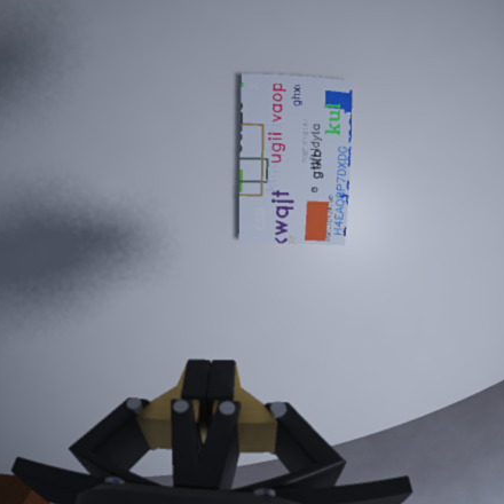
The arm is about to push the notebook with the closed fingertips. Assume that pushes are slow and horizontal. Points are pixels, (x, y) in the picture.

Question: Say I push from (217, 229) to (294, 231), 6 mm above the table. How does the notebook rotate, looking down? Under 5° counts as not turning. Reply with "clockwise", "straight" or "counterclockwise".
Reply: counterclockwise
